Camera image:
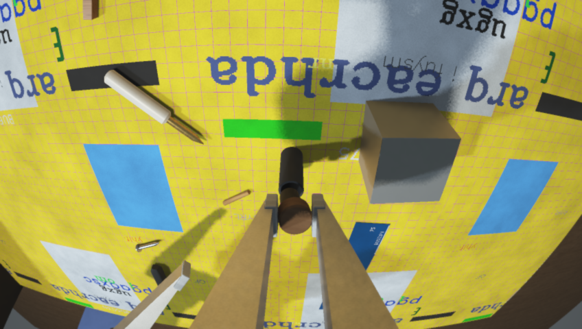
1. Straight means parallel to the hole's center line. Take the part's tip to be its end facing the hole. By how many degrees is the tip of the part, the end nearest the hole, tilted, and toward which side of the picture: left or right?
7.7° to the left
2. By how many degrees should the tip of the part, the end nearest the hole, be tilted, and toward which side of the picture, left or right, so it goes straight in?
7.7° to the right
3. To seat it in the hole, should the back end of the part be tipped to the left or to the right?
left
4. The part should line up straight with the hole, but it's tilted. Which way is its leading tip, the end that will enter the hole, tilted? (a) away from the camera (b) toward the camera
a
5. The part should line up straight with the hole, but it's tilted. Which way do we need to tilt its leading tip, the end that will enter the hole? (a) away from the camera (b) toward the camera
b
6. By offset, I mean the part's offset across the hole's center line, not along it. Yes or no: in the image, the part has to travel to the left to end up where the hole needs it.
No
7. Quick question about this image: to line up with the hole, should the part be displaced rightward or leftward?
It should be displaced rightward.
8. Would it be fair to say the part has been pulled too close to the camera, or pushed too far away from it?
pulled
